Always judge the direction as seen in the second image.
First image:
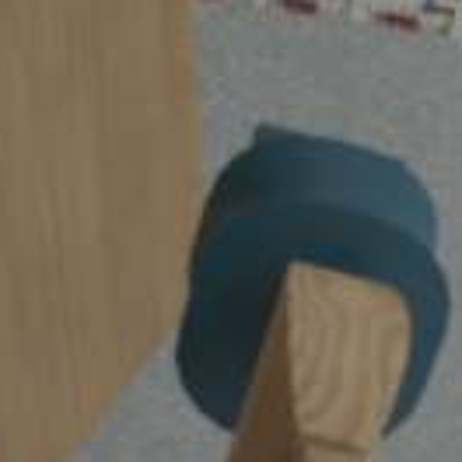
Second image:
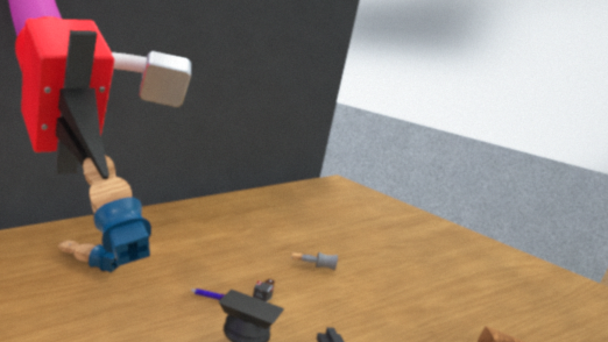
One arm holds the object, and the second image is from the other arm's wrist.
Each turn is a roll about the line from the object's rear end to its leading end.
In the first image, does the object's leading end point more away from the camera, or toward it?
Away
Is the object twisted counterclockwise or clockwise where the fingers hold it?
Counterclockwise
